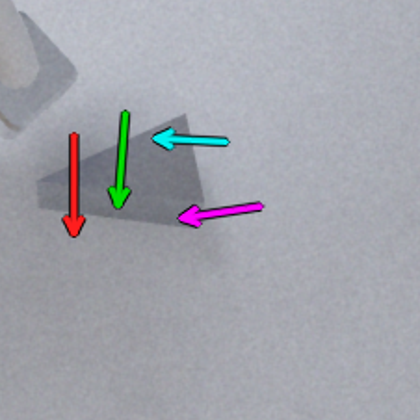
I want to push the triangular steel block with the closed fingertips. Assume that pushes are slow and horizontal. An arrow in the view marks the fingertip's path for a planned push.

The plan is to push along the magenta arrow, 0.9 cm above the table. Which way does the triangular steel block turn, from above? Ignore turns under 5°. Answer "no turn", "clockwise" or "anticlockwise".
clockwise

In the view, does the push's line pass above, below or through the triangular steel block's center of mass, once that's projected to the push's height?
Below it

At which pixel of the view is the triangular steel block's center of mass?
(140, 179)

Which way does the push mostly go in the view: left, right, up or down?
left

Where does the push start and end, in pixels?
From (259, 206) to (182, 218)
